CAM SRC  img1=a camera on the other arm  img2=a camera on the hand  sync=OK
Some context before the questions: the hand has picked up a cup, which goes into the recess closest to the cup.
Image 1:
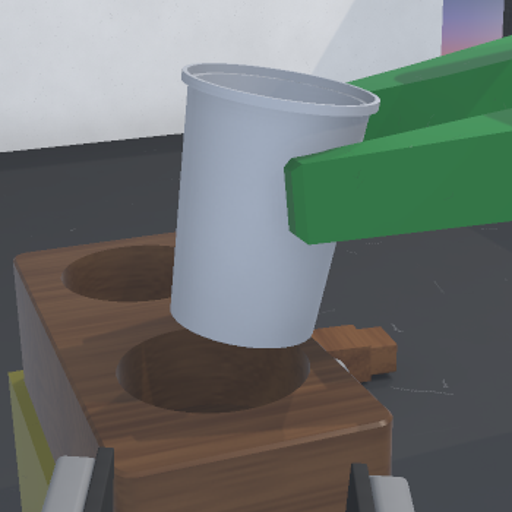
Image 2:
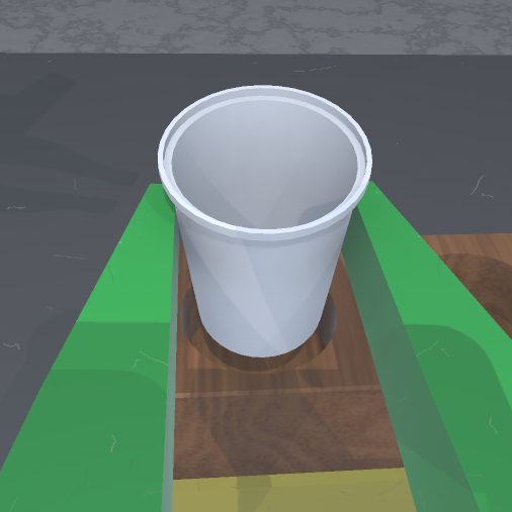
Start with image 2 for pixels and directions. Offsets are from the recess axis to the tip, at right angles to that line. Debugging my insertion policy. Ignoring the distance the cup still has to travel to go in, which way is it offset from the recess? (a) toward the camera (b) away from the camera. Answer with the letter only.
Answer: a
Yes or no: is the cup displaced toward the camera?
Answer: Yes
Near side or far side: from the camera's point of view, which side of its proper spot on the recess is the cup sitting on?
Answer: Near side
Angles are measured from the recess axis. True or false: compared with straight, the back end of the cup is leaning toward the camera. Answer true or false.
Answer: true
